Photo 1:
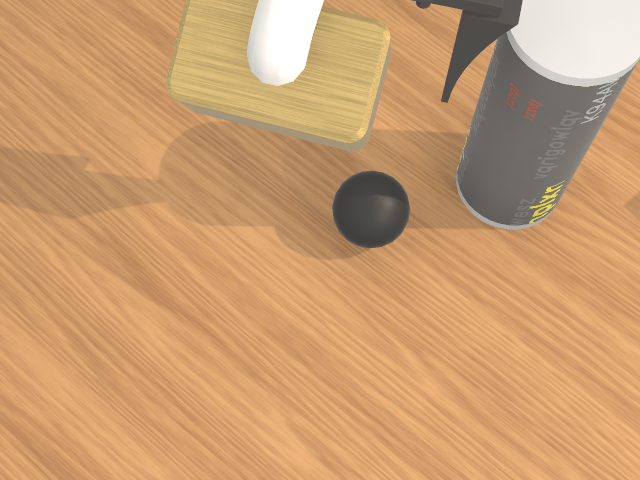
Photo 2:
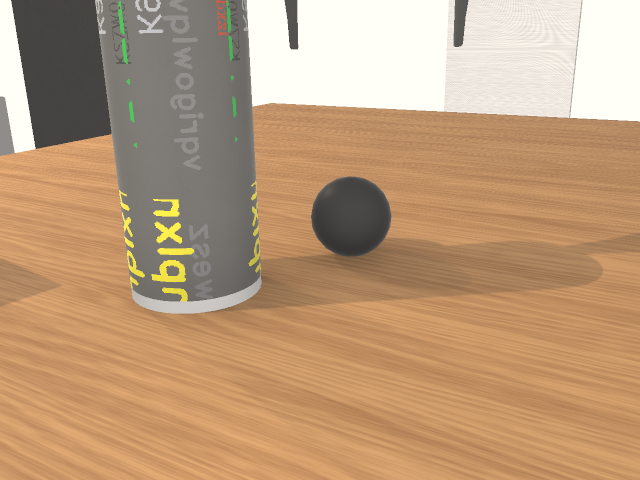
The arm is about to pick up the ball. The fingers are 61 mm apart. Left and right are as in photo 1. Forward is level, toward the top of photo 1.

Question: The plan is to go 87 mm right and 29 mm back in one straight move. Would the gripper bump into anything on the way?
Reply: Yes.
